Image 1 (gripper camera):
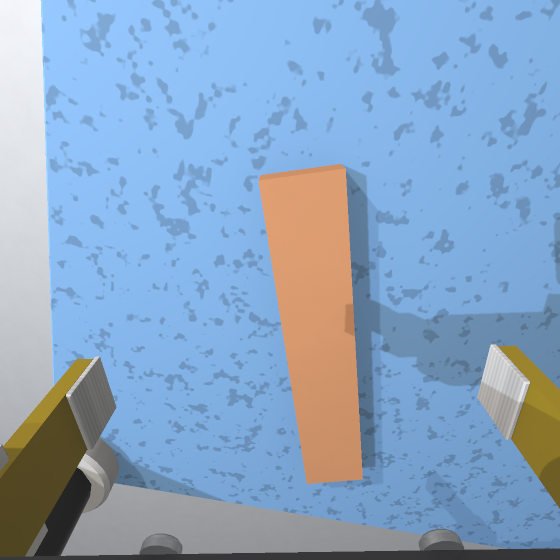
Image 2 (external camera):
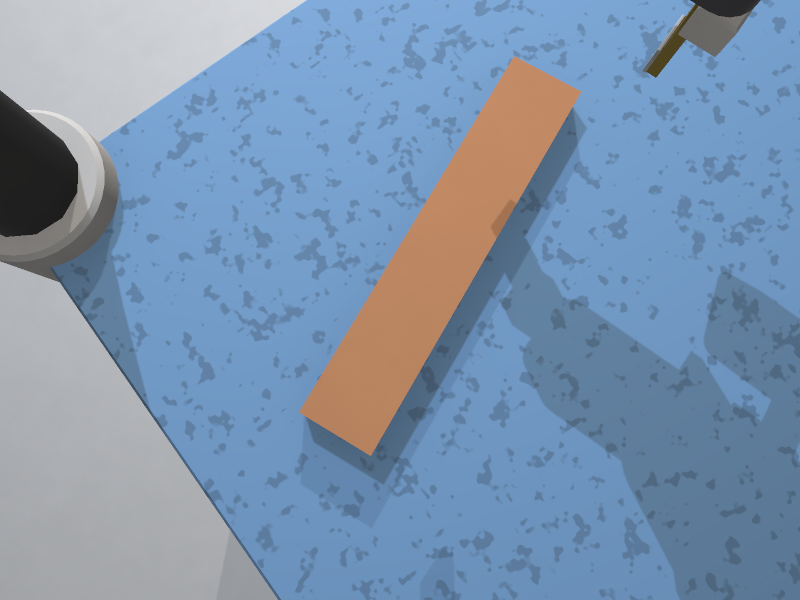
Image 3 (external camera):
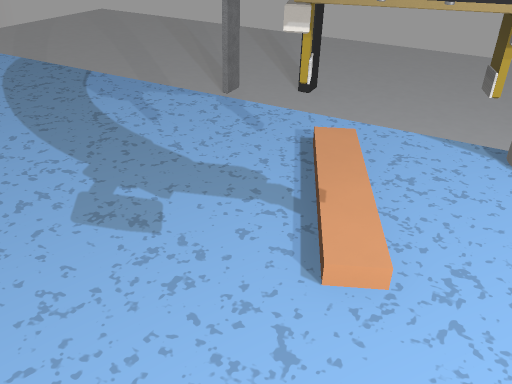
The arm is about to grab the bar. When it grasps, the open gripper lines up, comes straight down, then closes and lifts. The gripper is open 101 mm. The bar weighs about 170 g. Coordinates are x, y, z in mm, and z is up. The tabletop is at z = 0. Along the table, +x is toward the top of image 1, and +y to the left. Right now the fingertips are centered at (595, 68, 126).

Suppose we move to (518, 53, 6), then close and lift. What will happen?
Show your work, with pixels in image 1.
Open fingertips: (233, 348) and (383, 344)
Their height above the table: 6 mm
Way in: clear.
The fingers overlap it by 12 mm from their tips.
Width at the pads: 45 mm
Once gripped, the pads press on it about 5° from head-on.
Weight: about 170 g
Center of mass: (320, 353), 4 mm horizontally from the middle of where it's gripped
The pads can hold that.
Answer: It's held firmly, and lifts cleanly.

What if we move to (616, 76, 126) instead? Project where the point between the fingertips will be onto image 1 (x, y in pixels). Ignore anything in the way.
(261, 307)

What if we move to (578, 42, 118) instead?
(375, 402)
